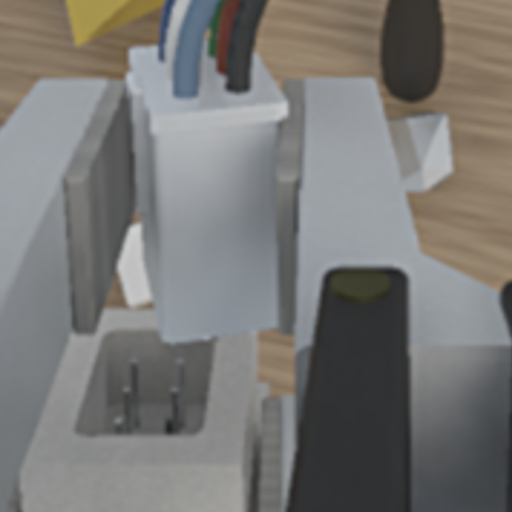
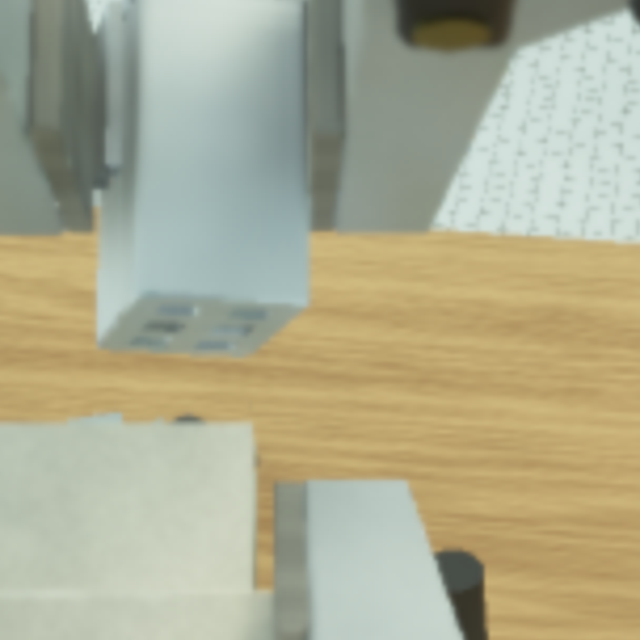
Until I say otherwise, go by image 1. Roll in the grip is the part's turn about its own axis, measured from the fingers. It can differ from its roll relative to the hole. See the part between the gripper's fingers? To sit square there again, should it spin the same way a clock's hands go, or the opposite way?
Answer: It should spin the same way as a clock's hands, by 15°.

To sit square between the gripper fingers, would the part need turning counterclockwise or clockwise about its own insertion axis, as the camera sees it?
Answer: Clockwise

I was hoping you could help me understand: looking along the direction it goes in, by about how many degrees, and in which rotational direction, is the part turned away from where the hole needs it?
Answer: 15° counterclockwise

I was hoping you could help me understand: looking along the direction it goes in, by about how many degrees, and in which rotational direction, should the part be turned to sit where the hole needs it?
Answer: 15° clockwise

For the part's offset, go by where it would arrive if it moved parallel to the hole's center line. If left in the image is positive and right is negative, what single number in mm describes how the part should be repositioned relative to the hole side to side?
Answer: +7.8 mm
